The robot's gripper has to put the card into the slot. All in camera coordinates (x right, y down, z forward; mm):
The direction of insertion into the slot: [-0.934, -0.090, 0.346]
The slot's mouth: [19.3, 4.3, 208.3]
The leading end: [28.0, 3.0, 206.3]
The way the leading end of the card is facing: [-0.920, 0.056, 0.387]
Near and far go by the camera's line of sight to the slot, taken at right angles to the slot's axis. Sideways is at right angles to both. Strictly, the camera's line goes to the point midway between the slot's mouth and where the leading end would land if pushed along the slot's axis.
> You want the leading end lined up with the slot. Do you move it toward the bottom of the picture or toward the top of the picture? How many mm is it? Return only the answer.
Down, 2.1 mm

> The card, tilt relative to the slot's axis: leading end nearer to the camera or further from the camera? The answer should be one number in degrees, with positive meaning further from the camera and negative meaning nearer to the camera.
3

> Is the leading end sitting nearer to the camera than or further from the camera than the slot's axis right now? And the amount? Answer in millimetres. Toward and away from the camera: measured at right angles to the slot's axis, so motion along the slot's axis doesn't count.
Further, 1.0 mm

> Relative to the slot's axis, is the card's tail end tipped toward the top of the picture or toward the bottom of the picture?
Up
